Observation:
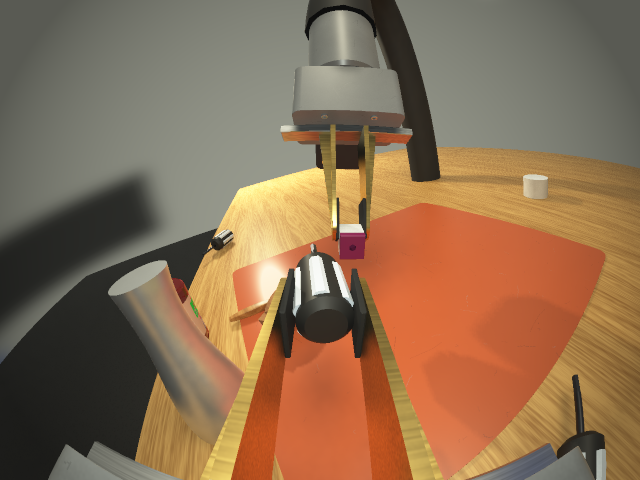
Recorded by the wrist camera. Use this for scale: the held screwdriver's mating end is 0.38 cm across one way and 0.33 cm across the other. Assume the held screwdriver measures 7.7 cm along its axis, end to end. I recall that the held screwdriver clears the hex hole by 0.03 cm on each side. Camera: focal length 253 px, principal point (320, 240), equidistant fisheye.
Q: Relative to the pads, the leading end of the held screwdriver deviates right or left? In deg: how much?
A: left, 5.3°
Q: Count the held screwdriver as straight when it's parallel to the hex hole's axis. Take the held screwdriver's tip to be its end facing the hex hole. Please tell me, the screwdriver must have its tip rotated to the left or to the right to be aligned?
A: To the right.
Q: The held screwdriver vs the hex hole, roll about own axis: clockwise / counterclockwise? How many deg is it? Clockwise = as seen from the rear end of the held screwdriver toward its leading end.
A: Hard to tell from this view: probably between 23.0° clockwise and 18.0° counterclockwise. A closer look or another angle would help.
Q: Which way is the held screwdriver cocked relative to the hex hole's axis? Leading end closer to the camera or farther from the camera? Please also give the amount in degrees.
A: farther, 2.0°
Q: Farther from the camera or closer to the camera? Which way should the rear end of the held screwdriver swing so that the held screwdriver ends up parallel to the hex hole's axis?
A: farther
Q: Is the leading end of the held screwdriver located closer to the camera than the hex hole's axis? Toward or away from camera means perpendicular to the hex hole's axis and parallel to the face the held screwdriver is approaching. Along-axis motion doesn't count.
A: yes
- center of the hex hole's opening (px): (352, 247)
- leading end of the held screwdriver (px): (313, 246)
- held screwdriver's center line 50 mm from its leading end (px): (319, 286)
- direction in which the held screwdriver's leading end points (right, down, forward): [-0.08, -0.33, 0.94]
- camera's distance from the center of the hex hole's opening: 15.6 cm
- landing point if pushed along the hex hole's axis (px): (313, 246)
